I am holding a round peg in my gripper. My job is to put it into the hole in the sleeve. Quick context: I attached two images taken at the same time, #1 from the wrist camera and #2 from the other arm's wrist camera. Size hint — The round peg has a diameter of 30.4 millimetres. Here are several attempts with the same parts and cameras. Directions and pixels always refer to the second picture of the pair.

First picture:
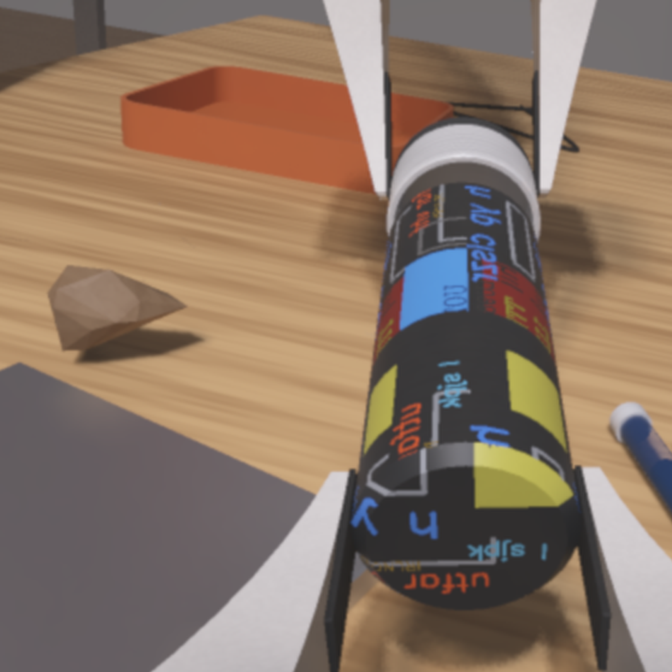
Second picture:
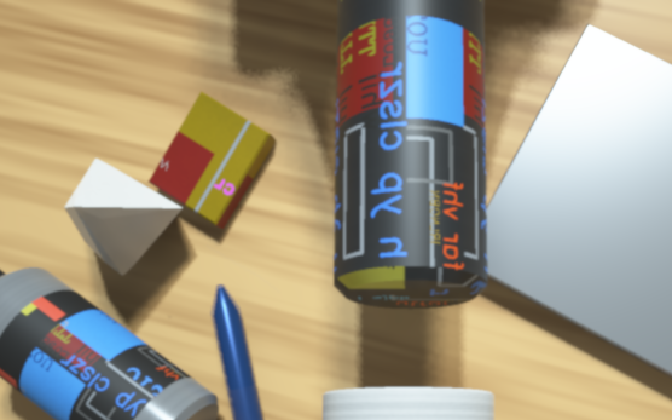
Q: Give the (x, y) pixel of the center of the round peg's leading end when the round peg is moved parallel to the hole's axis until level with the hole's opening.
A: (410, 392)
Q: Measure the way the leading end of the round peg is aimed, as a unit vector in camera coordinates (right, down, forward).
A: [0.00, 0.99, -0.11]

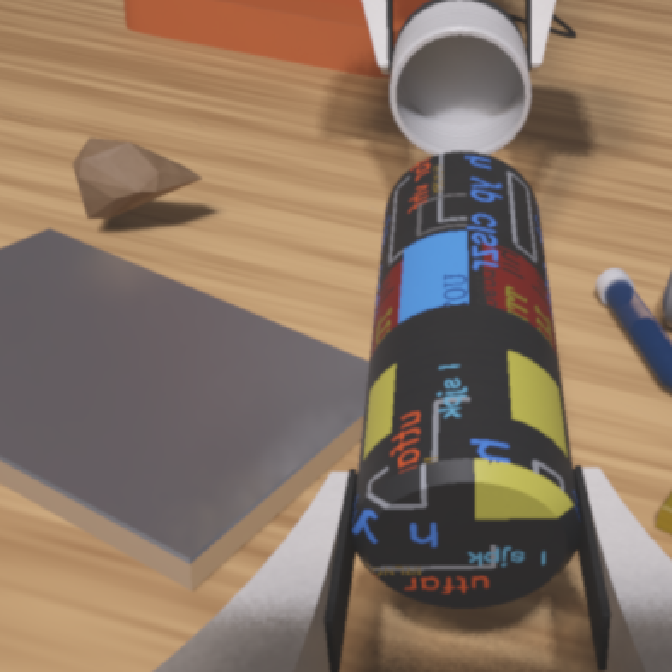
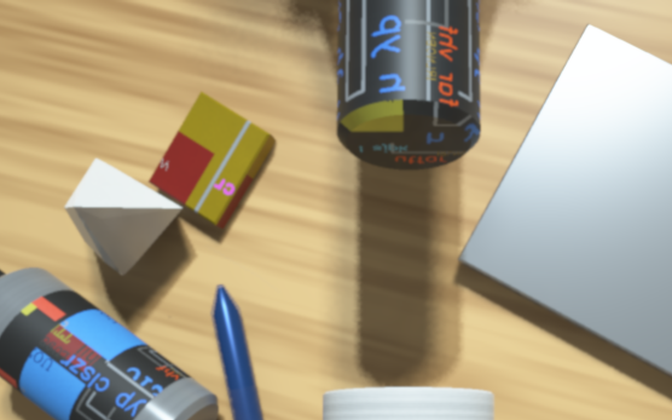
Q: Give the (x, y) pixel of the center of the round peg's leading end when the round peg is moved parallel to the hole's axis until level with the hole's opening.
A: (408, 393)
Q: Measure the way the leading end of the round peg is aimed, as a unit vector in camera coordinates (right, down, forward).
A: [0.00, 0.99, -0.12]

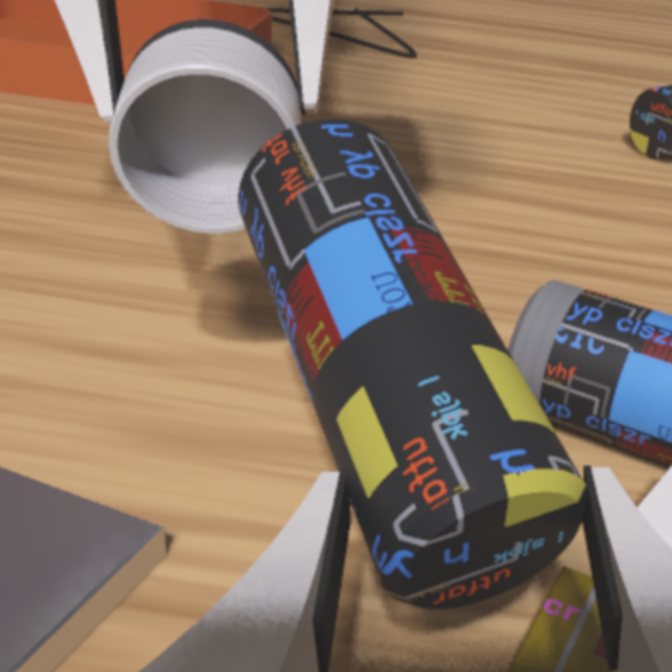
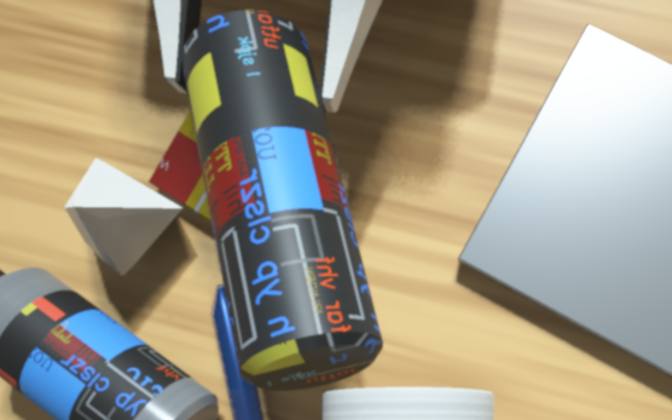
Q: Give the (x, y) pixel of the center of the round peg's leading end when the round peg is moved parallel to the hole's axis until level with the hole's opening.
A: (314, 395)
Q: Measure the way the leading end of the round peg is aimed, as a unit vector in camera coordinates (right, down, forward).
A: [0.24, 0.93, -0.28]

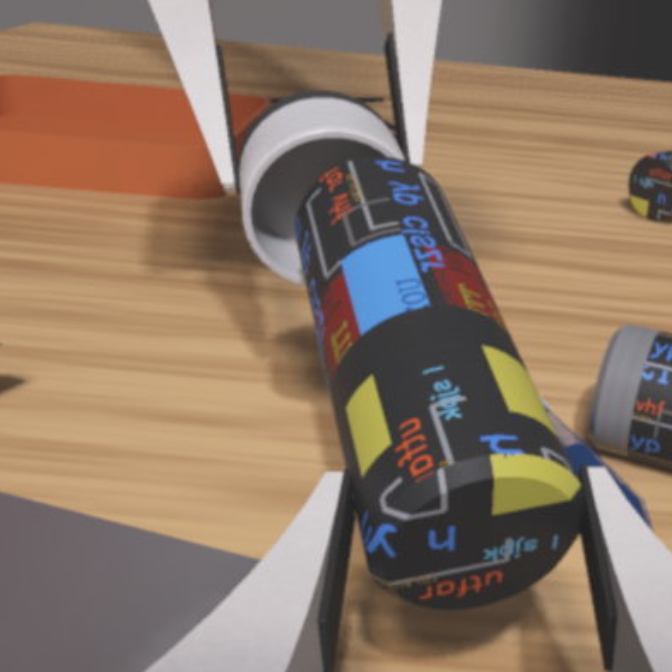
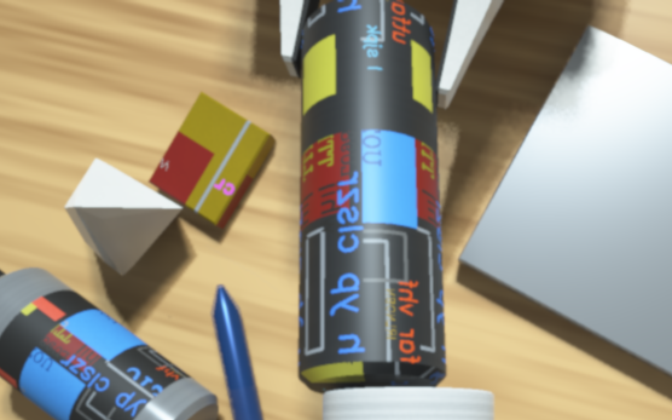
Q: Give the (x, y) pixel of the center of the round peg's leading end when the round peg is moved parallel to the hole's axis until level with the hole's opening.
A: (372, 394)
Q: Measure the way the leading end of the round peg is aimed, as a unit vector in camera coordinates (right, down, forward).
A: [0.02, 0.98, -0.22]
